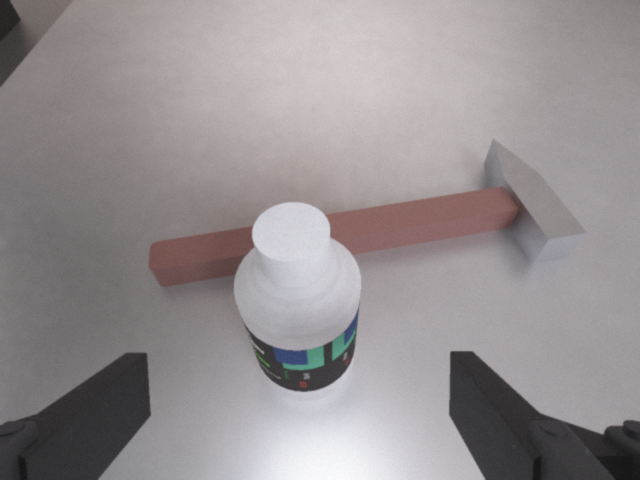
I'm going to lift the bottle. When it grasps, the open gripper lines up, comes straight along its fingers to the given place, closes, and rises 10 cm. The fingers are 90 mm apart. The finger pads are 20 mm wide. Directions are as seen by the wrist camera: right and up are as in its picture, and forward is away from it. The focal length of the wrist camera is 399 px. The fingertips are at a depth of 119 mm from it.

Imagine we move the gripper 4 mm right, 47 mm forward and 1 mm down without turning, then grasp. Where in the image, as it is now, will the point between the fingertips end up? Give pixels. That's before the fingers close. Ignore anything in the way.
(313, 346)

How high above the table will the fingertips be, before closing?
59 mm

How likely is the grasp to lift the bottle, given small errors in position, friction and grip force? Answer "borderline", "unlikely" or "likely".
unlikely

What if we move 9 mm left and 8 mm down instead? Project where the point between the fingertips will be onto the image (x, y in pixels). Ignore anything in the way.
(269, 410)

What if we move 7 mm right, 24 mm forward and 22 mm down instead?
(322, 420)

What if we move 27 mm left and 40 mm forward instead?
(237, 347)

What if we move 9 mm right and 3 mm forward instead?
(326, 380)

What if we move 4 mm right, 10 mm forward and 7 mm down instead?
(312, 394)

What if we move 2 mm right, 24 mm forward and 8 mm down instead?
(307, 383)

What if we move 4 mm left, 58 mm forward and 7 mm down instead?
(295, 352)

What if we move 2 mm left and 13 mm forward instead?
(293, 370)
